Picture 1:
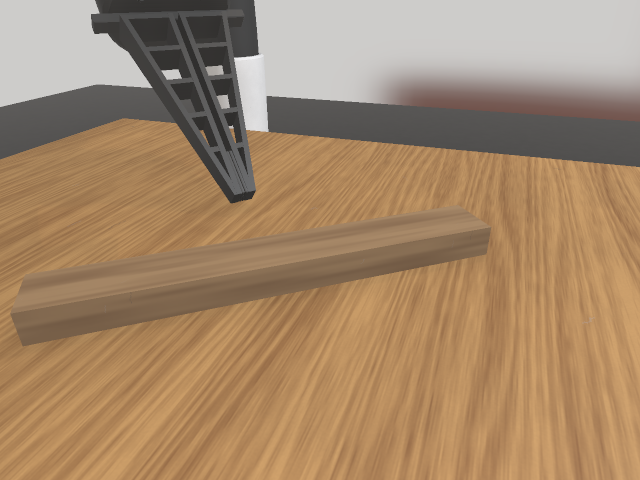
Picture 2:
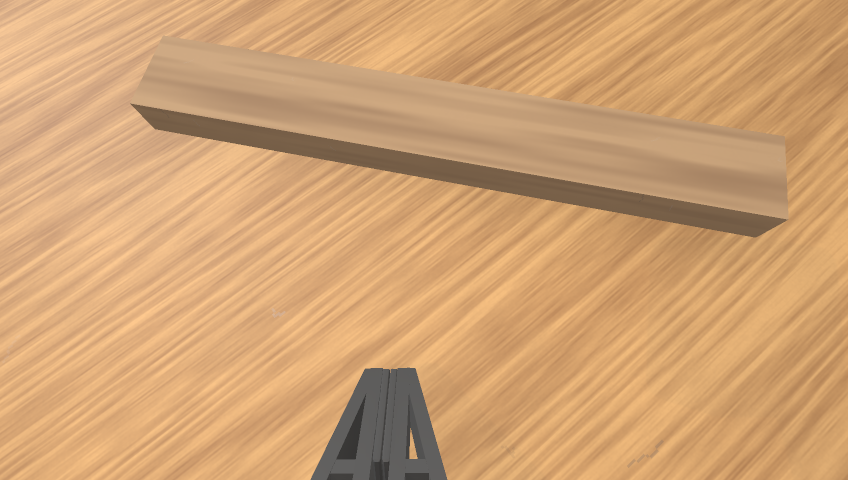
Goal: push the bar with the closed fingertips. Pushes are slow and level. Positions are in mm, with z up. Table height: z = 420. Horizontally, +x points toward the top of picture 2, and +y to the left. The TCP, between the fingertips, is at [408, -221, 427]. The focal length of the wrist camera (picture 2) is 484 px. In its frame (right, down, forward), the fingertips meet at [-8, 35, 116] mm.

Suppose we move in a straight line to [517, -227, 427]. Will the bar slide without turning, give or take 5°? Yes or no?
No
